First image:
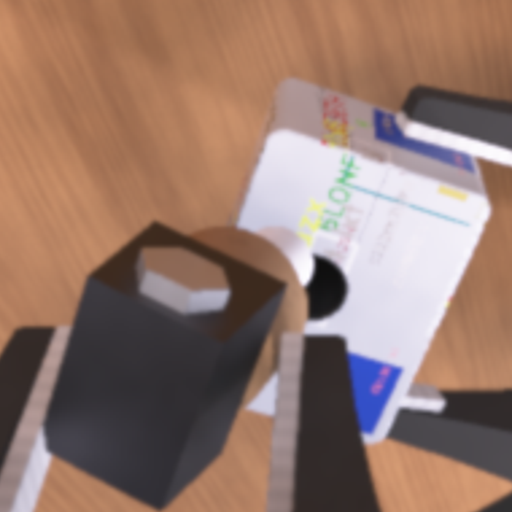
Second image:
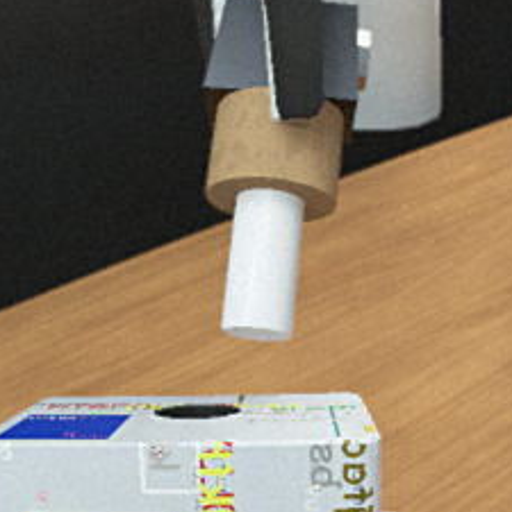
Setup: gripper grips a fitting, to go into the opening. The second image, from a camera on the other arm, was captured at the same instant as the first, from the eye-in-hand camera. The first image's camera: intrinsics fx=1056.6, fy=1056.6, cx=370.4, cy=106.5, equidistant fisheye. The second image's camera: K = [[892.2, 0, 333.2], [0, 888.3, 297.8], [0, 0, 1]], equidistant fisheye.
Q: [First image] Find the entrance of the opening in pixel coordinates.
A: (308, 288)

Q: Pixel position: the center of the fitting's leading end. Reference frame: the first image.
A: (278, 260)

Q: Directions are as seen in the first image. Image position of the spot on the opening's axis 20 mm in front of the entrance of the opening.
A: (303, 361)

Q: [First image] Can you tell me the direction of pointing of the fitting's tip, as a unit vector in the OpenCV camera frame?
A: [0.21, -0.12, 0.97]

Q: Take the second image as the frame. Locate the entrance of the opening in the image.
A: (197, 411)

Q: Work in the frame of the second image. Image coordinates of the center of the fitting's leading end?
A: (256, 333)

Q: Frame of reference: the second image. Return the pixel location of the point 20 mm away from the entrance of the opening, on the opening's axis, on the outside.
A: (192, 262)

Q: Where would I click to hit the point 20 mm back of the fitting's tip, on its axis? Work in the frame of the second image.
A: (270, 200)

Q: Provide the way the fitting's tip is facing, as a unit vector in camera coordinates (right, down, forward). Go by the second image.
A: [-0.08, 0.97, -0.24]

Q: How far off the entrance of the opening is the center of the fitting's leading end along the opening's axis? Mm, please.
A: 9.7 mm

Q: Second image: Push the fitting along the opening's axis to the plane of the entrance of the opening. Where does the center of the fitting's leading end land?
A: (258, 402)

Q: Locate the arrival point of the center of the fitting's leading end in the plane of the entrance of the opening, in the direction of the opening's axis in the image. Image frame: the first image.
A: (282, 229)

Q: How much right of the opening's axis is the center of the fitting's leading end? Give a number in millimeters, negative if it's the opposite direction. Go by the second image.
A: 8.5

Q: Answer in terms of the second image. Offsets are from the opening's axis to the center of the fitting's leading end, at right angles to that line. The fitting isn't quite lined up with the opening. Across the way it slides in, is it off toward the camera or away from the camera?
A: away

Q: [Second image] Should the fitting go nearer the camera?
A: Yes

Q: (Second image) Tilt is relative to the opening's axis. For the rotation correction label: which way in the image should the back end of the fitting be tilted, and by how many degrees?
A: Left, 8°

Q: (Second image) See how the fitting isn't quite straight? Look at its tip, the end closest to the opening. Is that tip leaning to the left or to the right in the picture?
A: Left

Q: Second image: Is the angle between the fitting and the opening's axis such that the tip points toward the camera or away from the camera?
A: Toward

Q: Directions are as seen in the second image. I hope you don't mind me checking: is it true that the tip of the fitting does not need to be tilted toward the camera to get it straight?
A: Yes
